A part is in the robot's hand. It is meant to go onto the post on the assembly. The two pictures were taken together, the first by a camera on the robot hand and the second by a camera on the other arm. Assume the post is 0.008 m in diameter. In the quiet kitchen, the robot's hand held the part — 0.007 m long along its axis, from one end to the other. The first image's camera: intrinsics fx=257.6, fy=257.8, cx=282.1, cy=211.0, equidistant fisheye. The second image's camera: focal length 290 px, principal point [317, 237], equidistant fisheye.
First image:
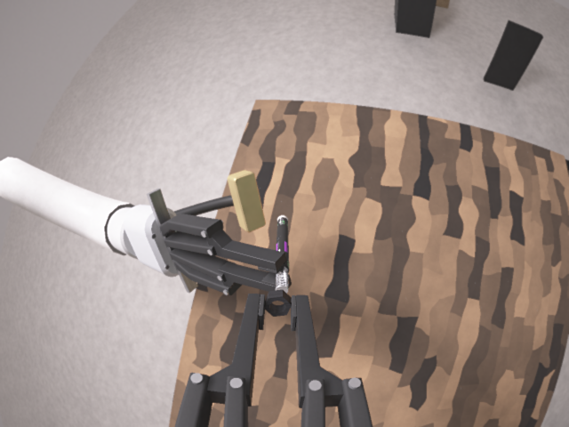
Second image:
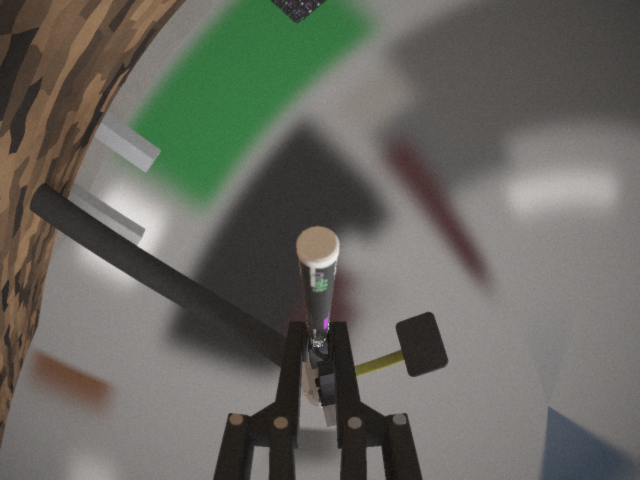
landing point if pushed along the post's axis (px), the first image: [278, 285]
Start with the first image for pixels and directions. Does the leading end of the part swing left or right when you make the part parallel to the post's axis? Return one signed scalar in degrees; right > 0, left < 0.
-1
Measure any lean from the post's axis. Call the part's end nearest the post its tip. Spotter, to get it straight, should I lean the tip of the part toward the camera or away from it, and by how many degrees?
Toward the camera, 6°
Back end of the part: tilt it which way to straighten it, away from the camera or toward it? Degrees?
Away from the camera, 6°
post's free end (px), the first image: [281, 290]
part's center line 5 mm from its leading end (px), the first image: [277, 304]
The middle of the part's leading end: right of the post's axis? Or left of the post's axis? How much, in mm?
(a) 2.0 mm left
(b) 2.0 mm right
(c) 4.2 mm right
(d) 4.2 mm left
a
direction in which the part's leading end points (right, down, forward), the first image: [0.02, -0.30, 0.95]
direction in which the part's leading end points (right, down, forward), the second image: [-0.10, -0.54, -0.83]
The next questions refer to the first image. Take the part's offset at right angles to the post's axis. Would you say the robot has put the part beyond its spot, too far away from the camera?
No
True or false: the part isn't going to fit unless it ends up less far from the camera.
False
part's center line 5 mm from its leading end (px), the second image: [326, 348]
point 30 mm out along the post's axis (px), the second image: [317, 350]
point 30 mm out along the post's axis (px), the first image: [281, 328]
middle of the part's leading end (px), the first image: [278, 299]
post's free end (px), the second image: [317, 340]
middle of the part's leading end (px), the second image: [325, 347]
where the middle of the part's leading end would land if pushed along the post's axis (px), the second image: [326, 342]
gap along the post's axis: 12.2 mm
